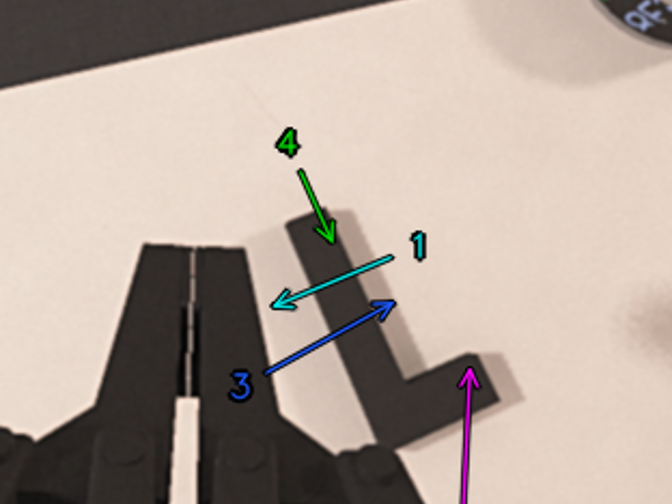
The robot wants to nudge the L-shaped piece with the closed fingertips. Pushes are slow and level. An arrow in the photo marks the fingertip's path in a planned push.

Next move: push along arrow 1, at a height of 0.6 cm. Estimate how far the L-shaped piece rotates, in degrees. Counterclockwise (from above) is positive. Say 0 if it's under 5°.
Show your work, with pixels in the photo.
The push goes from (391, 257) to (274, 305).
In the photo, it goes mostly left.
The center of mass is at (375, 339).
The push's line passes above the center of mass.
Pushing left, above the center of mass, turns it counterclockwise.
Answer: 52
